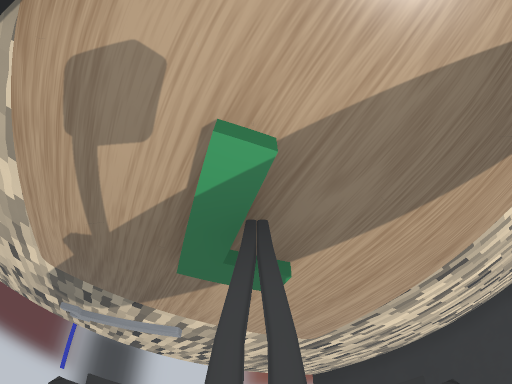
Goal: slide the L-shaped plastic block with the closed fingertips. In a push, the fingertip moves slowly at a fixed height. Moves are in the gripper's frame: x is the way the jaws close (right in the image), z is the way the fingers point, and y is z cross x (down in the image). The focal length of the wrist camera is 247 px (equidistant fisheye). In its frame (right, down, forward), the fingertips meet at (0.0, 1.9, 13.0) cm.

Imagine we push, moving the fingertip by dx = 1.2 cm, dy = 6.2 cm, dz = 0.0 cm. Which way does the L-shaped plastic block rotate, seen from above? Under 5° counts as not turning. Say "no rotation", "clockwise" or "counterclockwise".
clockwise

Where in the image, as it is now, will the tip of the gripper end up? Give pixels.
(273, 284)
